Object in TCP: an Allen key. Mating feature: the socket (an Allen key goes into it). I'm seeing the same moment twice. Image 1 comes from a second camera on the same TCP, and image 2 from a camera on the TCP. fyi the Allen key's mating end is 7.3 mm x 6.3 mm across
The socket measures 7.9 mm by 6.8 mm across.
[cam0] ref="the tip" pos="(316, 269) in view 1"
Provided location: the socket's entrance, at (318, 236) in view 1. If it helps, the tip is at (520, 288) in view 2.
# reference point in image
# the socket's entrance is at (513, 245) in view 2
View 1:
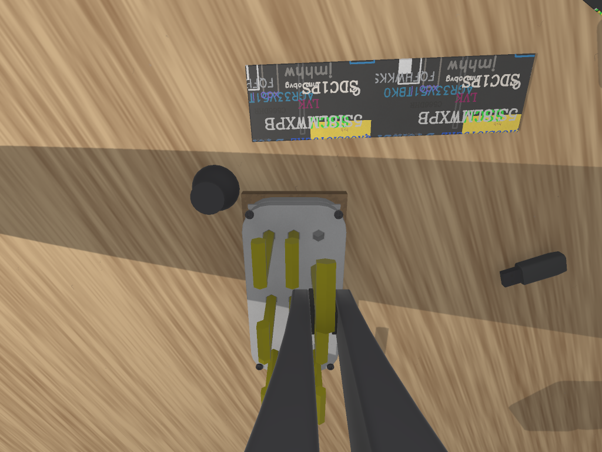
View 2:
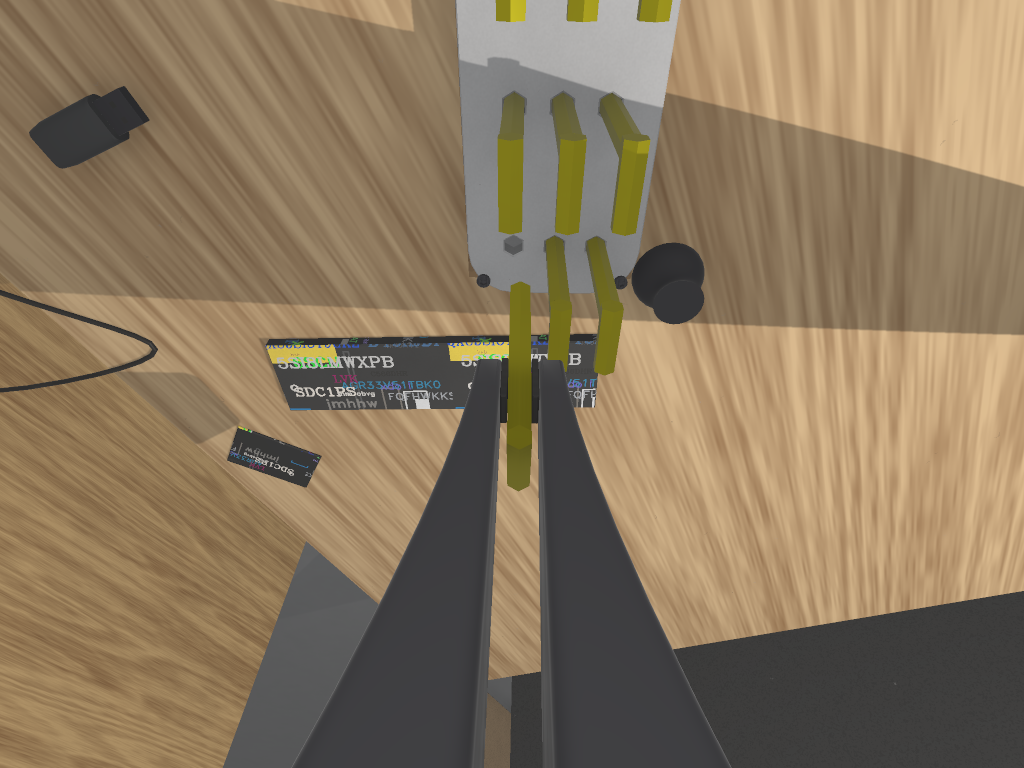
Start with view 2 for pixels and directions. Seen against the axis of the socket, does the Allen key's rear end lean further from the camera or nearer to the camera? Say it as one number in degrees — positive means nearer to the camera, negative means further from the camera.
-14

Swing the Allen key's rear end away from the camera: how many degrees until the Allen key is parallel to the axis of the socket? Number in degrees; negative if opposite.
-14

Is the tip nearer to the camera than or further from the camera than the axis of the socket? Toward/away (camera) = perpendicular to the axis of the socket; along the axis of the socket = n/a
nearer

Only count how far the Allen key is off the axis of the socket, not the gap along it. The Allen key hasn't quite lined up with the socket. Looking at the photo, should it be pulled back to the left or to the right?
It should be pulled back to the left.
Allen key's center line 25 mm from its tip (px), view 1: (319, 286)
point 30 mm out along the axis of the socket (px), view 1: (321, 260)
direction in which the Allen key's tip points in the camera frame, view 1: [0.01, -0.16, 0.99]
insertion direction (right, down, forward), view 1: [0.00, -0.40, 0.92]
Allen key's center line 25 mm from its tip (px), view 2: (519, 349)
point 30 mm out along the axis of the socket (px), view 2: (511, 285)
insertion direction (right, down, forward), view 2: [0.03, -0.64, 0.77]
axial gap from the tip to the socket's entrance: 36.2 mm
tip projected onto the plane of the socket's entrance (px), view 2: (521, 240)
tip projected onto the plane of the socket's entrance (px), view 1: (313, 239)

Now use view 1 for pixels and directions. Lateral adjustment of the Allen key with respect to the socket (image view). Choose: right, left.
Right

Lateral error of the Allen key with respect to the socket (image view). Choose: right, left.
Left
